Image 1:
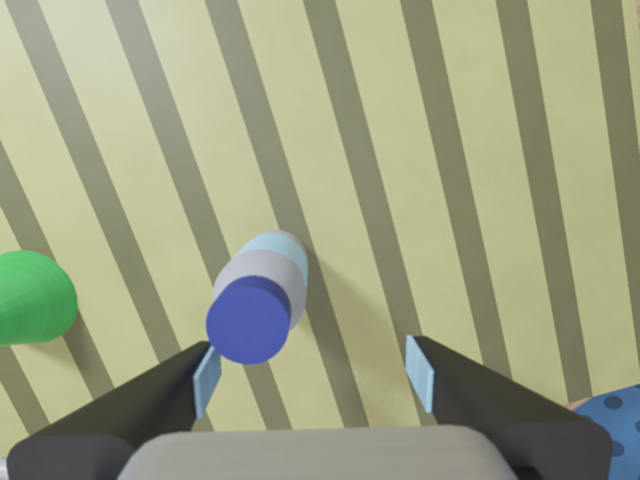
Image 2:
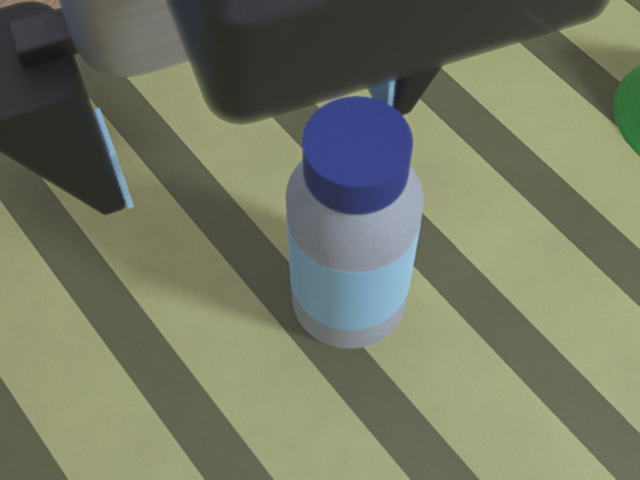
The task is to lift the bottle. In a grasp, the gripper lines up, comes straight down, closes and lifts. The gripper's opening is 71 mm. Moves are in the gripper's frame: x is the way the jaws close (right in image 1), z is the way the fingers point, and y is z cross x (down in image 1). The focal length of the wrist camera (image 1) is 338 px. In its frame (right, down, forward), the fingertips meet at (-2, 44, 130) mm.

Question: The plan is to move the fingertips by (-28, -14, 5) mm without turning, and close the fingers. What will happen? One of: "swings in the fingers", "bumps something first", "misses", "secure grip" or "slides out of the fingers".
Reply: secure grip

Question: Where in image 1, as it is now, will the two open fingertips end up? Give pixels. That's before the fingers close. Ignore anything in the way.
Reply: (150, 319) and (333, 315)

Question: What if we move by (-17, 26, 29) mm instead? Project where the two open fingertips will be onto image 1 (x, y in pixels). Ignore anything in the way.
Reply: (205, 376) and (352, 372)

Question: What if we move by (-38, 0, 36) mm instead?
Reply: (162, 320) and (309, 317)

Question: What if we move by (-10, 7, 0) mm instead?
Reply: (194, 373) and (378, 369)
